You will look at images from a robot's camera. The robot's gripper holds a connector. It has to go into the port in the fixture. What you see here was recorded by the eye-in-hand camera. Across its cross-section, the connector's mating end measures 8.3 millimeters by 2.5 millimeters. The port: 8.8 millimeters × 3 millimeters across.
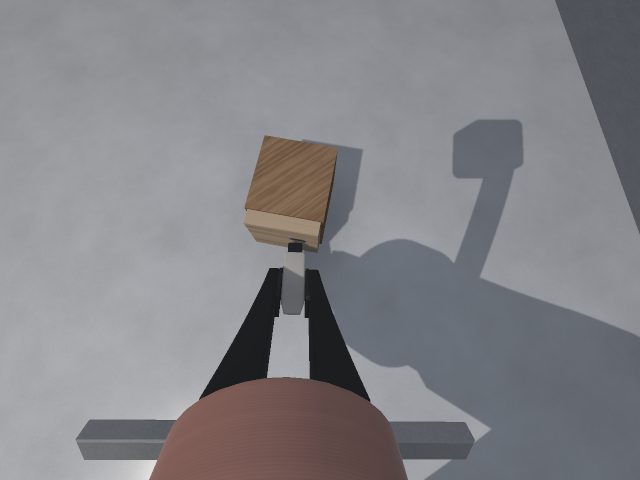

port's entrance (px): (297, 240)
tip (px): (295, 243)
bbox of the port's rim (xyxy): [290, 238, 305, 241]
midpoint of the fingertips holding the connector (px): (293, 277)
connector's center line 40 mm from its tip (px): (292, 311)
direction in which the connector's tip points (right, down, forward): [0.01, -0.87, 0.49]
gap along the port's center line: 2 mm
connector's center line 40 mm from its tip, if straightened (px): (280, 312)
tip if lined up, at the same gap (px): (296, 243)
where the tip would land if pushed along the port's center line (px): (296, 240)
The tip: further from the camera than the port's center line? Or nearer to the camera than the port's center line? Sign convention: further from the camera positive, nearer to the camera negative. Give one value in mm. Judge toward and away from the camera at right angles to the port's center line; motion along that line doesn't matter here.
1
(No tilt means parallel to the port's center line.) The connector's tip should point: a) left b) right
b
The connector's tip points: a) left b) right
a
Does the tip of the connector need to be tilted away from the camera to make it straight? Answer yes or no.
no
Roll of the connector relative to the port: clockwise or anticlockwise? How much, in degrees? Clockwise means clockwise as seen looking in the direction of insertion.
Unclear from this view: somewhere between 16° clockwise and 17° anticlockwise. A closer look or another angle would help.
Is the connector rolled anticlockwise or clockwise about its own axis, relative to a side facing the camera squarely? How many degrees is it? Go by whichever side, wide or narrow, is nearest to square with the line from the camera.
Can't tell exactly from this view: somewhere between 19° clockwise and 14° anticlockwise. I'd look again from closer, or from another side.
